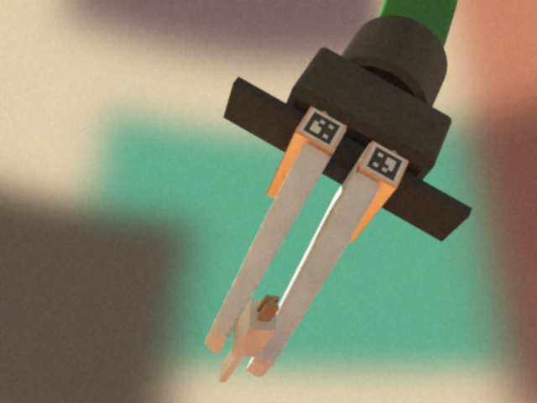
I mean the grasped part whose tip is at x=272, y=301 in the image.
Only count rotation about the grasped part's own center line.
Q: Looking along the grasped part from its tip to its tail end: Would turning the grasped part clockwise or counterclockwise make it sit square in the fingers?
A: Clockwise
